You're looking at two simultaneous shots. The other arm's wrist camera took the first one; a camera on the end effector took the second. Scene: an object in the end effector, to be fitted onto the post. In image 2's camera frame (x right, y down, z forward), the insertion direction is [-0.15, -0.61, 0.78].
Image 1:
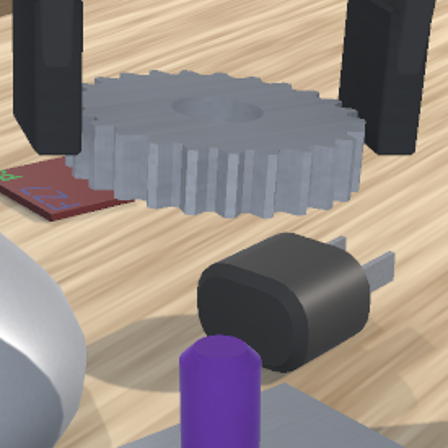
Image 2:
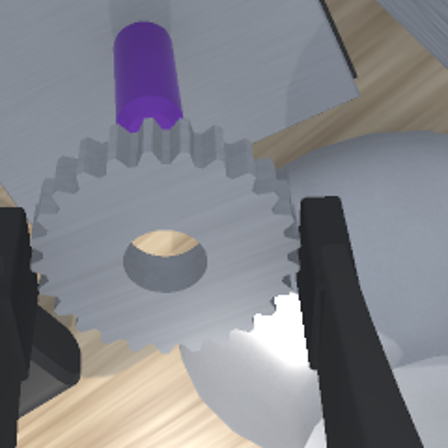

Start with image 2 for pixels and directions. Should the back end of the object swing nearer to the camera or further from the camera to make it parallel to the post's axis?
Nearer
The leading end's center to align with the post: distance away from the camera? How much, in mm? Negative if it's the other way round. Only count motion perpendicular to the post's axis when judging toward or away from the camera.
-0.1
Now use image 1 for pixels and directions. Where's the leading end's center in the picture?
x=214, y=169
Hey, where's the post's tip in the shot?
x=220, y=346
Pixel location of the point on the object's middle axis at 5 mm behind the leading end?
x=216, y=130
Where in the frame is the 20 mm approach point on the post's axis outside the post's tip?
x=219, y=206
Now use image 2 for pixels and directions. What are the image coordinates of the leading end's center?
x=165, y=226
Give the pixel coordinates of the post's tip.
x=150, y=131
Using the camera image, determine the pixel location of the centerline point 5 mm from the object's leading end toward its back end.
x=165, y=249
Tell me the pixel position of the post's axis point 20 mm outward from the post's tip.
x=158, y=205
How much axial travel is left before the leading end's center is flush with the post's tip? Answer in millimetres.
25.0 mm
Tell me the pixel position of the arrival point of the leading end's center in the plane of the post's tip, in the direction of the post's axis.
x=155, y=131
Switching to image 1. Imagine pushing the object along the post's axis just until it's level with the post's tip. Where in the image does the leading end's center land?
x=215, y=347
